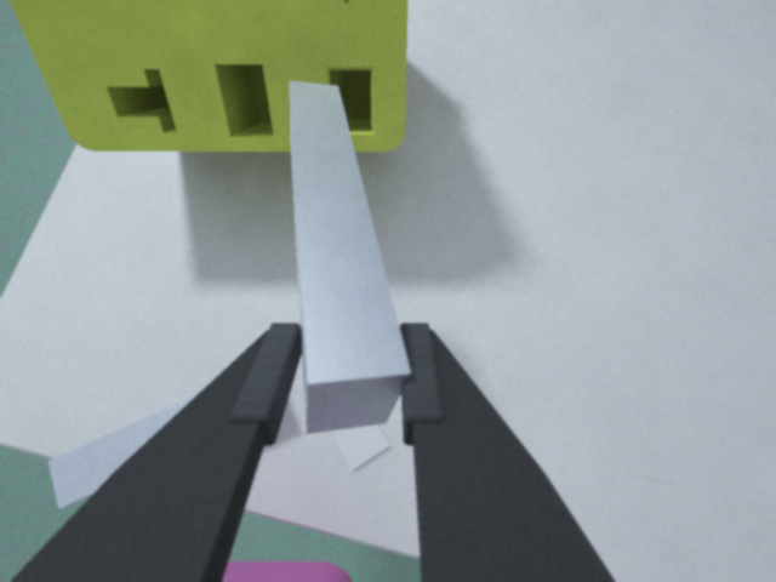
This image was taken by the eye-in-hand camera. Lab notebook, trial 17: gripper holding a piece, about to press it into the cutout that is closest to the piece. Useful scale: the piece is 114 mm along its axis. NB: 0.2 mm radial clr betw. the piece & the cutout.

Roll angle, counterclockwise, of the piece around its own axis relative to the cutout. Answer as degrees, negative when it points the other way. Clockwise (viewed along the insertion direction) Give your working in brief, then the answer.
Across its tip, its midline runs from (289, 114) to (335, 118)
Matched to the cutout, that would run from (290, 118) to (335, 115)
So it's rolled about 9° clockwise
Final answer: -9

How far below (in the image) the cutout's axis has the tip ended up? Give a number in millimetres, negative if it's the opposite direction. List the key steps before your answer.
Tip at (313, 116), cutout at (351, 102)
Gap along the axis ≈ 26.1 mm
Pushed straight in, it lands at (323, 109)
Its miss has a component of 7.1 px down in the image
Scale that way ≈ 2.55 px/mm
Offset = 7.1 / 2.55 = 2.8 mm
Final answer: +2.8

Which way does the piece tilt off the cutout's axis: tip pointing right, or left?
Left

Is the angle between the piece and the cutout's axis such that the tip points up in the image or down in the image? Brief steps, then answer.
Tip at (313, 116)
50 mm back along its center line: (324, 197)
If it were straight, that would be at (279, 140)
The difference has a component of 60.3 px down in the image
At about 3.68 px/mm, that's 60.3 / 3.68 = 16.4 mm
Its tail end leans asin(16.4 / 50) = 19° that way, so its tip points up in the image
Final answer: Up

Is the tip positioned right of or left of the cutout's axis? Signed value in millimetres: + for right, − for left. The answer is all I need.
-12.4

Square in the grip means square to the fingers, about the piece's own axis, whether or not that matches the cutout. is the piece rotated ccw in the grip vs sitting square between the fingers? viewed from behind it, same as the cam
no

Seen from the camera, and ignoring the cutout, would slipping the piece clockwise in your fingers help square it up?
No

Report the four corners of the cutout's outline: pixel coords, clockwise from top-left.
(328, 69), (370, 69), (371, 132), (333, 132)

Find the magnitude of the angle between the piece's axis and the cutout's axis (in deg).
22 degrees
